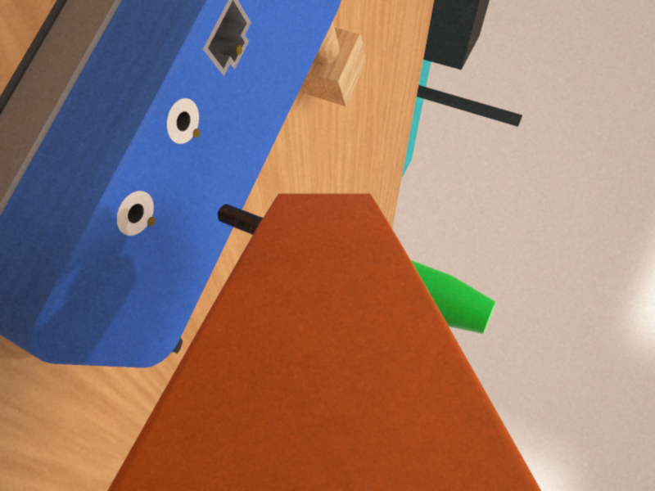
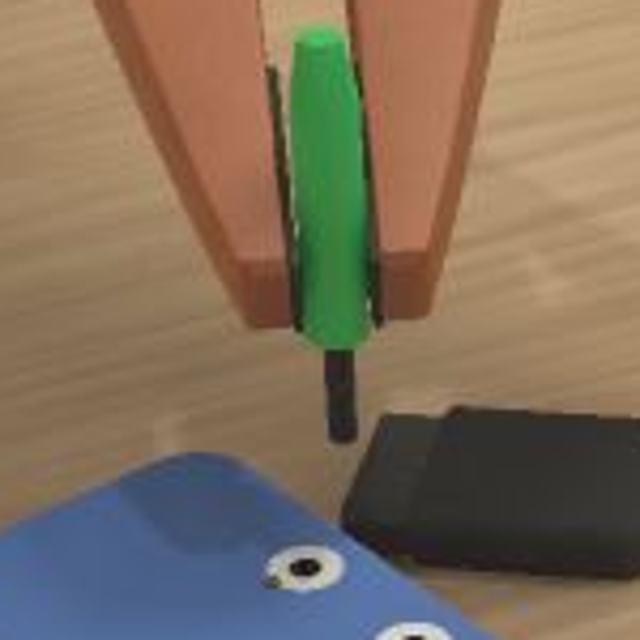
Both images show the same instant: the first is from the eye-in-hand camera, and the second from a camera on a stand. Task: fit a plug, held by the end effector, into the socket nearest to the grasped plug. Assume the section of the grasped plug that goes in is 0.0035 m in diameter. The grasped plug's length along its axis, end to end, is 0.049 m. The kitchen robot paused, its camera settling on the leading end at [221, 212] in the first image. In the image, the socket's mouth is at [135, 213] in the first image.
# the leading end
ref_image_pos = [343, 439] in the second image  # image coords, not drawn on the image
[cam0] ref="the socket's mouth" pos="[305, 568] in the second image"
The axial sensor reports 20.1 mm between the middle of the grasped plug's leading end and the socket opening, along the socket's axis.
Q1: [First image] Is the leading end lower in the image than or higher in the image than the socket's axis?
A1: higher
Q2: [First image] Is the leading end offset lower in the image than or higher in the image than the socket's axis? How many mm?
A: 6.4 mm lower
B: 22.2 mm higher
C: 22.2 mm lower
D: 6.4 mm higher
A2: D
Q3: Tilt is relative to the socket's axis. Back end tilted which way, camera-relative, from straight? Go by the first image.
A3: Toward the camera.
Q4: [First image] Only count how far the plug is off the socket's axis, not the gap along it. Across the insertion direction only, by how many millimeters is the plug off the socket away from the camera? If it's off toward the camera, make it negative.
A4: -2.6 mm
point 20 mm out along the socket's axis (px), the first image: [215, 246]
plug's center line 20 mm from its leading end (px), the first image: [315, 249]
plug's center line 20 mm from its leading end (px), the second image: [334, 285]
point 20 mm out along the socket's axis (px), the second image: [290, 429]
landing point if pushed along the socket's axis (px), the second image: [356, 579]
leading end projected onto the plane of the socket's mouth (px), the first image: [139, 180]
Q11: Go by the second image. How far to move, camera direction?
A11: 3.3 mm away from the camera.
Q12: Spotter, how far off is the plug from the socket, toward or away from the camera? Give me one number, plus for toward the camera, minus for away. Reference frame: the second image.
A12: +3.3 mm
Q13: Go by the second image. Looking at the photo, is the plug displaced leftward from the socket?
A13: No
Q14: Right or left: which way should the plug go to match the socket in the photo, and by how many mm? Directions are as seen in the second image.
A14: Left, 6.0 mm
